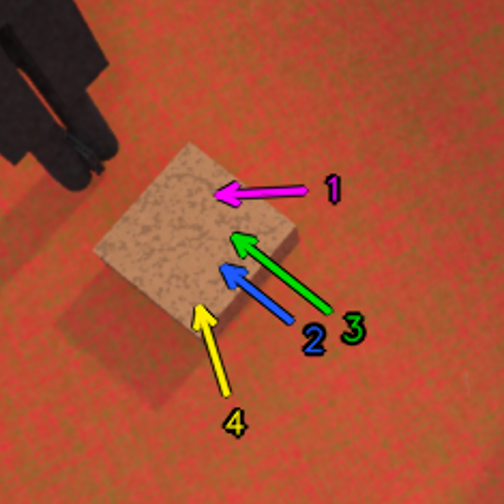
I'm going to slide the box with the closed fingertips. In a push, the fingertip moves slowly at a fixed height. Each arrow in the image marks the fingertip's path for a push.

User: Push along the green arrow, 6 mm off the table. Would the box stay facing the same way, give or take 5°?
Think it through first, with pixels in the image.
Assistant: The push goes from (328, 310) to (235, 237).
In the image, it goes mostly left.
The center of mass is at (198, 245).
The push's line passes above the center of mass.
Pushing left, above the center of mass, turns it counterclockwise.
Answer: No
